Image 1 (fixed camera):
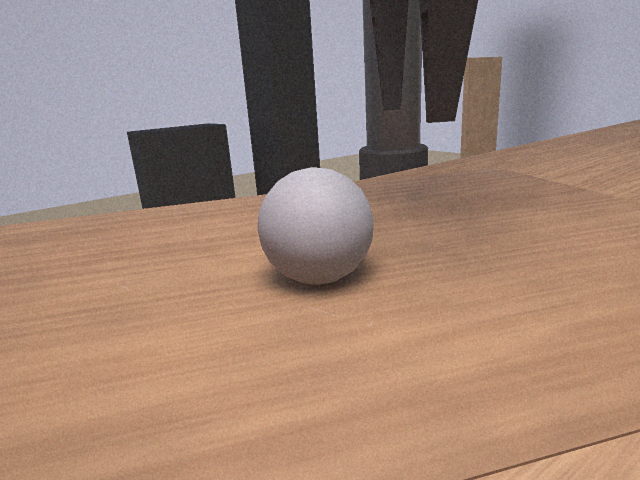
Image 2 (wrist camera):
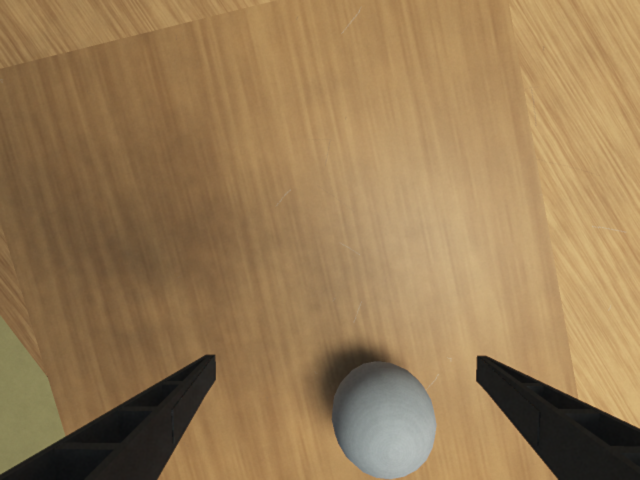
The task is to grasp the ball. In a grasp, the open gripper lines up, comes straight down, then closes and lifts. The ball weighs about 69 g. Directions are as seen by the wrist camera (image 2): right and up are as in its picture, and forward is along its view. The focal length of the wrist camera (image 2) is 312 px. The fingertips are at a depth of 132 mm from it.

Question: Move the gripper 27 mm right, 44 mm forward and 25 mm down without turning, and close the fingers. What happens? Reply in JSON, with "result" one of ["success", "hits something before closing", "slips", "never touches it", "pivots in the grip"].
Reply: {"result": "slips"}

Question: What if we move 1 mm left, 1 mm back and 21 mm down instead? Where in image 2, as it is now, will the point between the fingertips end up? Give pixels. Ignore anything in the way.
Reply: (342, 417)

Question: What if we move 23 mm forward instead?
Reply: (342, 348)

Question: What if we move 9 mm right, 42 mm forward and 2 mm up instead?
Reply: (355, 333)
